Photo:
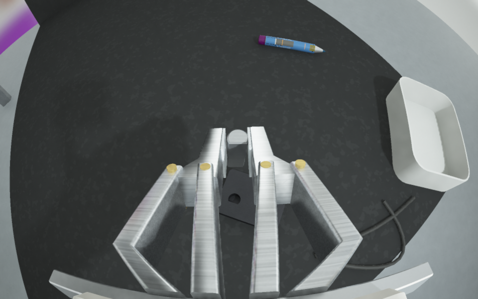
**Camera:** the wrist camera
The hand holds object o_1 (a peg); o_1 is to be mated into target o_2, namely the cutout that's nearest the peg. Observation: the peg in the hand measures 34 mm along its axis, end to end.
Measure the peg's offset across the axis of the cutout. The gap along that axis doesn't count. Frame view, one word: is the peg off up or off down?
up
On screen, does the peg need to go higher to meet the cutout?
No
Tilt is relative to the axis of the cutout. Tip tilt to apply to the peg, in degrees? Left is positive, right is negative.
-4°
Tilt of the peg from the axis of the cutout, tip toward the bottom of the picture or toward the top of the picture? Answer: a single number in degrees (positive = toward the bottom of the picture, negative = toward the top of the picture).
1
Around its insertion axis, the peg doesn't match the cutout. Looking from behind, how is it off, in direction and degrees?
Counter-clockwise by 21°
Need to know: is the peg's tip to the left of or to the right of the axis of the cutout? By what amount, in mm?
3.9 mm right
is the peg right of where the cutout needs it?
yes
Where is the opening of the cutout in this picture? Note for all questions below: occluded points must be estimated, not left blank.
(234, 199)
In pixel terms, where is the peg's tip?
(235, 162)
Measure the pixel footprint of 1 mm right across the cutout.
1.0
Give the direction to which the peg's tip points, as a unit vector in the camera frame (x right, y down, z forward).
[-0.05, 0.45, 0.89]
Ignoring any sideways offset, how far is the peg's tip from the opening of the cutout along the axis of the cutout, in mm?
Unclear from nearly end-on: roughly 70 to 94 mm. A side view would settle it.
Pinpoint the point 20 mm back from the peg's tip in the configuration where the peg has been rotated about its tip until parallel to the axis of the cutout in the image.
(234, 149)
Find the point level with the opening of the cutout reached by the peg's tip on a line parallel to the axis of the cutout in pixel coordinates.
(238, 194)
